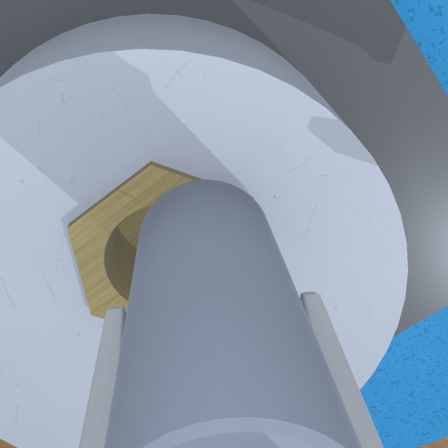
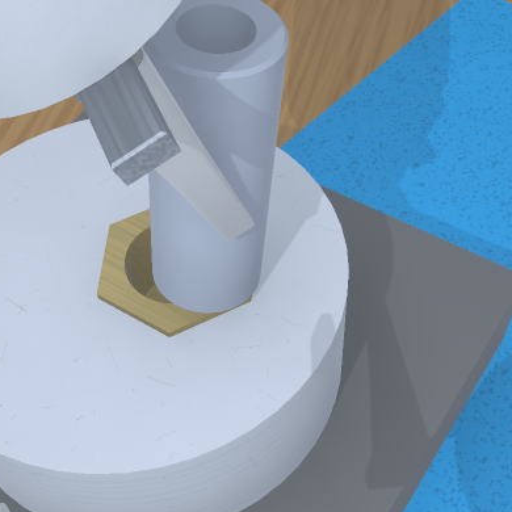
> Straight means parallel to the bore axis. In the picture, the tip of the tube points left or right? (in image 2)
left
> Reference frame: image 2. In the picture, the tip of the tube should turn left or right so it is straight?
right
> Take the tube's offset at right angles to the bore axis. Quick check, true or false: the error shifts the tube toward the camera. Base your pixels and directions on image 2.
True
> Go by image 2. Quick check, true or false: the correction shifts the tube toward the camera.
False
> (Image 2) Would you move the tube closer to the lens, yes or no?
No
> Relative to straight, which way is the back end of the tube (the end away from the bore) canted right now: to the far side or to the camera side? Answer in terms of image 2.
Far side
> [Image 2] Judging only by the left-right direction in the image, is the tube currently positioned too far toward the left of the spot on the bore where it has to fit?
No
